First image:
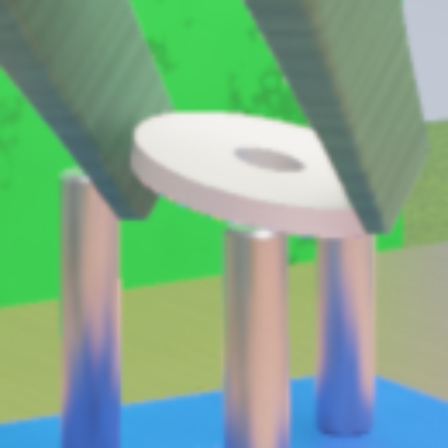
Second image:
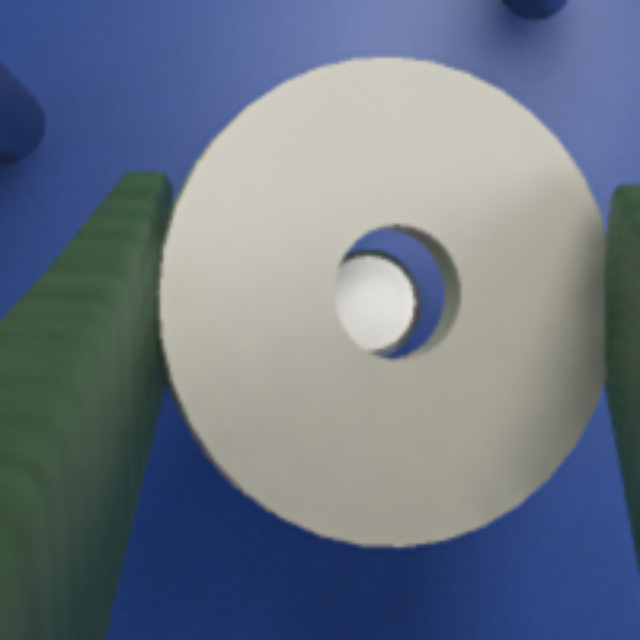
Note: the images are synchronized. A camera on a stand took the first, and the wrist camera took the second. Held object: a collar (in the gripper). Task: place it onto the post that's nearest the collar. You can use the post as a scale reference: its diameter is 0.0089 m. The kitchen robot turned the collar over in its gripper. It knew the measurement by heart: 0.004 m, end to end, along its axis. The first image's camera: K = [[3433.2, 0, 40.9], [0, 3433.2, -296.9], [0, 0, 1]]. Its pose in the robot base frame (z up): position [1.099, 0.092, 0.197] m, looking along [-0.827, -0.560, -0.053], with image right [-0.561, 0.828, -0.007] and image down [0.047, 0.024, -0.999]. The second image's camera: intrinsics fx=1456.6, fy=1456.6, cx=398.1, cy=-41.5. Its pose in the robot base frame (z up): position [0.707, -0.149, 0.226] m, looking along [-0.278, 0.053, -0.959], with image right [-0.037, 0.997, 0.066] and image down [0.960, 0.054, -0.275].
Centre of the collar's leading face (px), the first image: x=263, y=187
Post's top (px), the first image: x=255, y=225
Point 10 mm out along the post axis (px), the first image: x=255, y=152
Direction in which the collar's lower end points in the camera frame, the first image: [-0.18, 0.97, 0.17]
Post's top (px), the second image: x=368, y=303
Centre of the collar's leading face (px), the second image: x=383, y=293
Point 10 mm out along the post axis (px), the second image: x=374, y=296
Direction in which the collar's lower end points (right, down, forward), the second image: [-0.29, 0.26, 0.92]
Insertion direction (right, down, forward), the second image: [-0.07, 0.28, 0.96]
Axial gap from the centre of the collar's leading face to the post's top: 5.2 mm
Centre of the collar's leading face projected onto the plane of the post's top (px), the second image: x=380, y=297
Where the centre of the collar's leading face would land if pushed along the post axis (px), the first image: x=263, y=225

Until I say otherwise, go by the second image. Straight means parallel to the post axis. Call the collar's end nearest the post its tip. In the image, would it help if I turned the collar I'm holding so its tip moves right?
Yes

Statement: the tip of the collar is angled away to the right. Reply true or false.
false

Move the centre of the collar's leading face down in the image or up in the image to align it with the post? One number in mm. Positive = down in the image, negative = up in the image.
0.5
